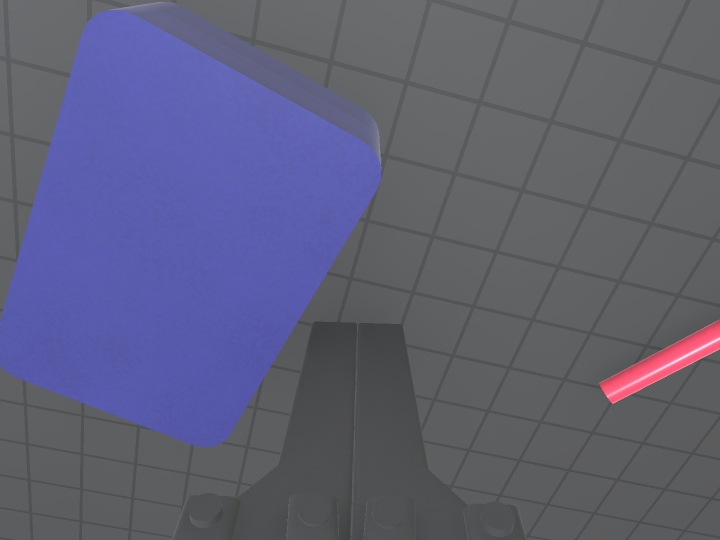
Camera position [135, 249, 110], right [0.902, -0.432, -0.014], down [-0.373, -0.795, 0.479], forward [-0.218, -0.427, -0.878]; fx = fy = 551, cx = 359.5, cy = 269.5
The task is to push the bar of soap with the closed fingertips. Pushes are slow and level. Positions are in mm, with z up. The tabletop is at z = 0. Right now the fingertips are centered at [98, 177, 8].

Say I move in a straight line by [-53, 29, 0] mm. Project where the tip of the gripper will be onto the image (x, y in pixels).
[95, 349]

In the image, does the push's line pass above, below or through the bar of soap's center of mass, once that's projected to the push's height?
Below it

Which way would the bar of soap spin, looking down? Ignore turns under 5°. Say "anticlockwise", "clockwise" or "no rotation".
clockwise
